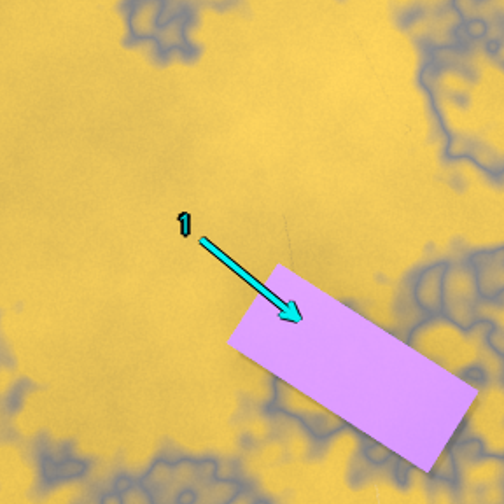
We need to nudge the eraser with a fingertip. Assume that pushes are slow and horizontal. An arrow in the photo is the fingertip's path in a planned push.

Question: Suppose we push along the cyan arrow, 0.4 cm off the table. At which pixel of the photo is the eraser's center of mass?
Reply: [352, 365]

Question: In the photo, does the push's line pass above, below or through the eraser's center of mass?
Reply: Through it

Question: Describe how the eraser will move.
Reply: It slides along with almost no turn.
